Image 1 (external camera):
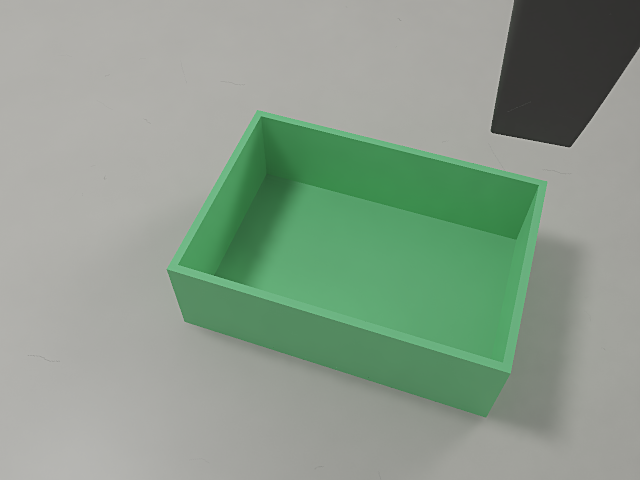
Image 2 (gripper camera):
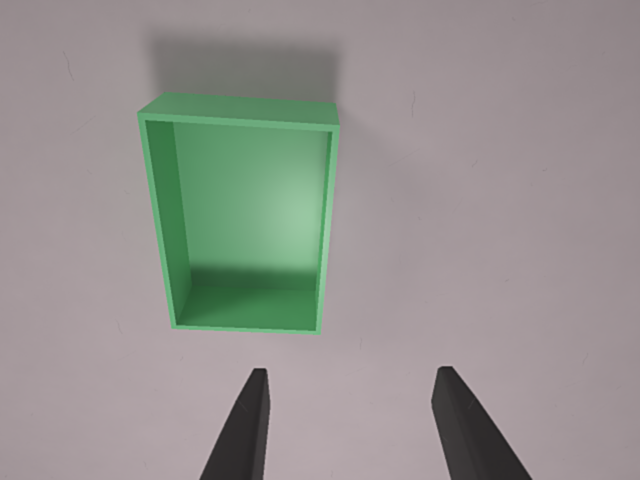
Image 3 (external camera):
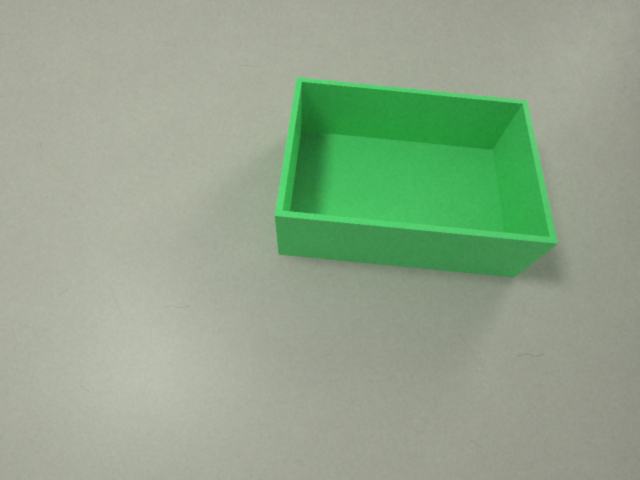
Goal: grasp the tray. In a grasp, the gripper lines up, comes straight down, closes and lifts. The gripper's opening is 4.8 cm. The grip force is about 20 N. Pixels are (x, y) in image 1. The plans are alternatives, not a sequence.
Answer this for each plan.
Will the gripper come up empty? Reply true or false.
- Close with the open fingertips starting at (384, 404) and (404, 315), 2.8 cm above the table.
false
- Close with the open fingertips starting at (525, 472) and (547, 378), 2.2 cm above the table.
true
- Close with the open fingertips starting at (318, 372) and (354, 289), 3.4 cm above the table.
false
